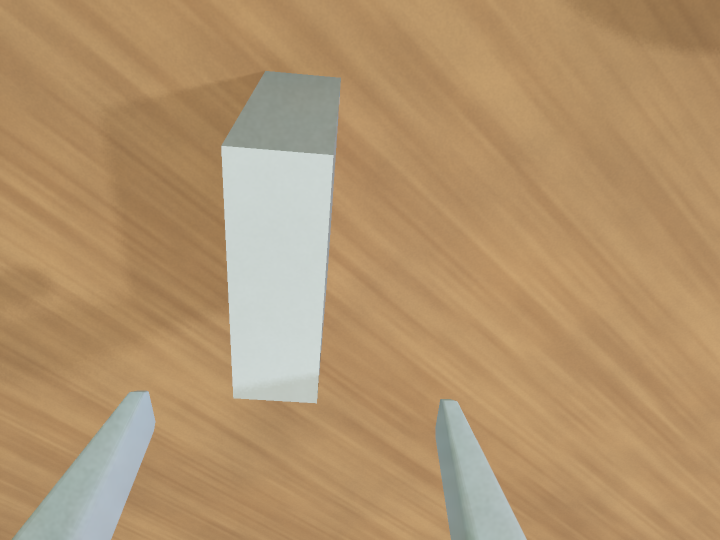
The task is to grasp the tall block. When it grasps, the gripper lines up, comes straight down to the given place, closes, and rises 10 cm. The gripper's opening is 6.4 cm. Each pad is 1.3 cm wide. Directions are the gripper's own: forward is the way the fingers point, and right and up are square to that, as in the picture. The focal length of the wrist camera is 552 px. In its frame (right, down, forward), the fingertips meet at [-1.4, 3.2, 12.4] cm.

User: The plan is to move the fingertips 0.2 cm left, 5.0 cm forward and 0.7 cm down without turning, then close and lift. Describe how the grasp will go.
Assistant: It's held firmly, and lifts cleanly.

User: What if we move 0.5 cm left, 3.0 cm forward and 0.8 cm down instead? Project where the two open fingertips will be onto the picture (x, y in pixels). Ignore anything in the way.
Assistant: [173, 346] and [404, 353]

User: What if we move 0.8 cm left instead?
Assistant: [117, 406] and [403, 413]
